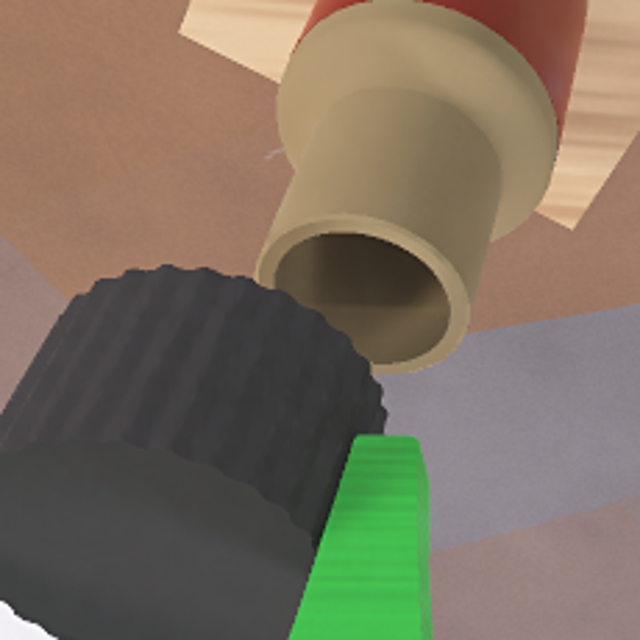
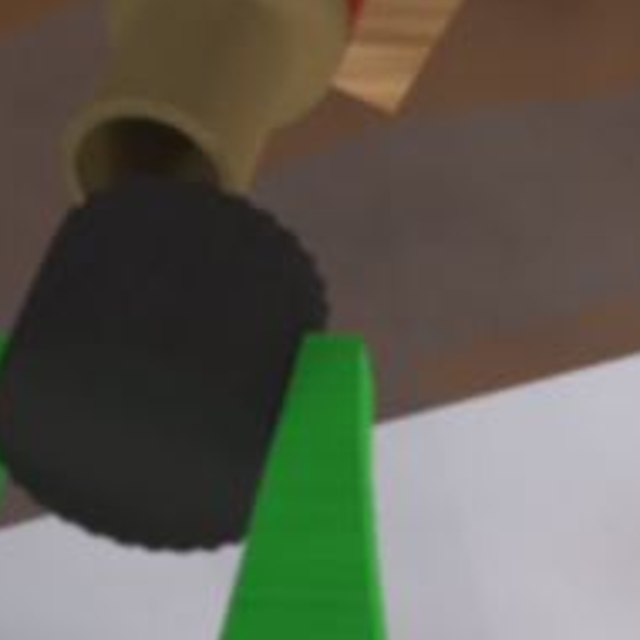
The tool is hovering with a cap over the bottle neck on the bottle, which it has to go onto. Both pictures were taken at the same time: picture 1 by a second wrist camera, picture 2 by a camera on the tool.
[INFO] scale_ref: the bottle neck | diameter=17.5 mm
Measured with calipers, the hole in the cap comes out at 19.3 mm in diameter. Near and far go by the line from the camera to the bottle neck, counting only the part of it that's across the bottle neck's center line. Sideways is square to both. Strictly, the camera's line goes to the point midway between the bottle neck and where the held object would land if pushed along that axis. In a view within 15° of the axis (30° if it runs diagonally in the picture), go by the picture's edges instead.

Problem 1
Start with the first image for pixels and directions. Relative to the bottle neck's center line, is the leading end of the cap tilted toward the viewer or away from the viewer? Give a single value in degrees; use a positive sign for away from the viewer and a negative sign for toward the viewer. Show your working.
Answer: Leading end at [224, 391]
10 mm back along its center line: [182, 484]
If it were straight, that would be at [185, 485]
The difference has a component of 0.4 px toward the viewer
At about 8.84 px/mm, that's 0.4 / 8.84 = 0.0 mm
Its rear end leans asin(0.0 / 10) = 0° that way
So: 0
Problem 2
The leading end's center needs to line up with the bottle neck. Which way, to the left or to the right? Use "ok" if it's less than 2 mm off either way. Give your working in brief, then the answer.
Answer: Leading end at [224, 391], bottle neck at [363, 300]
Gap along the axis ≈ 12.9 mm
Pushed straight on, it lands at [267, 286]
Its miss has a component of 94.3 px to the left
Scale that way ≈ 12.88 px/mm
Offset = 94.3 / 12.88 = 7.3 mm
So: right
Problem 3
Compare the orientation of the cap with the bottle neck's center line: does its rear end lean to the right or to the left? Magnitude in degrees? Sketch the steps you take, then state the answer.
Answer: Leading end at [224, 391]
10 mm back along its center line: [182, 484]
If it were straight, that would be at [185, 485]
The difference has a component of 2.4 px to the left
At about 15.2 px/mm, that's 2.4 / 15.2 = 0.2 mm
Its rear end leans asin(0.2 / 10) = 1° that way, so its leading end points to the right
So: 1° left
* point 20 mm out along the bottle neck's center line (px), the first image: [305, 470]
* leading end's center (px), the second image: [188, 290]
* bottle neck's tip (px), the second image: [147, 180]
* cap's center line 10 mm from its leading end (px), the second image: [157, 379]
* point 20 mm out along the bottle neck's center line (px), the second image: [76, 339]
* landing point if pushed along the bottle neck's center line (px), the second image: [227, 190]
